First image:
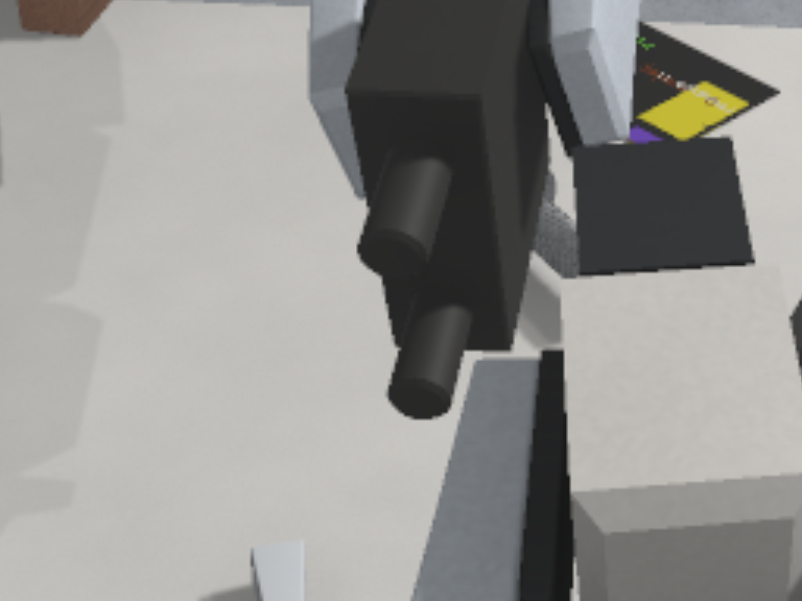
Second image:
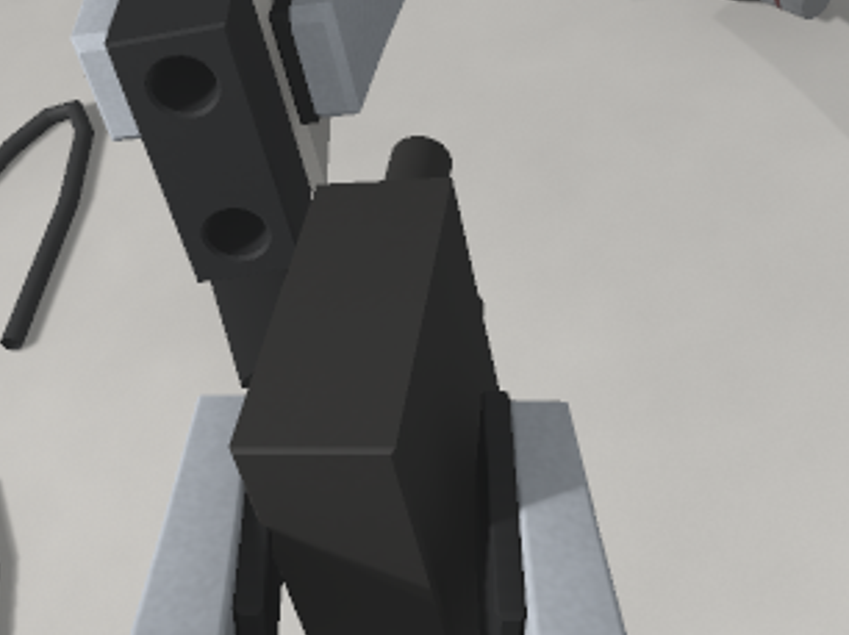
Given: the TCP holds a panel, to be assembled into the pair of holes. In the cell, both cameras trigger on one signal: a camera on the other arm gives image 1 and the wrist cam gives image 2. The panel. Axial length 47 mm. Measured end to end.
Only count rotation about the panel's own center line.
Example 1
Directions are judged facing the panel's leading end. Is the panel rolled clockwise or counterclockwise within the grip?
Clockwise

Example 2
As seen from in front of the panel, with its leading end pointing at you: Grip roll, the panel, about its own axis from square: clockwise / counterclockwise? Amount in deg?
Clockwise, 13 degrees

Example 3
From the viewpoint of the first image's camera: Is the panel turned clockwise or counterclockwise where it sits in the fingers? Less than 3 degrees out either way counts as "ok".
Clockwise

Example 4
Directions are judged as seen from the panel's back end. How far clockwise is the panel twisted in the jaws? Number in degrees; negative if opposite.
-13
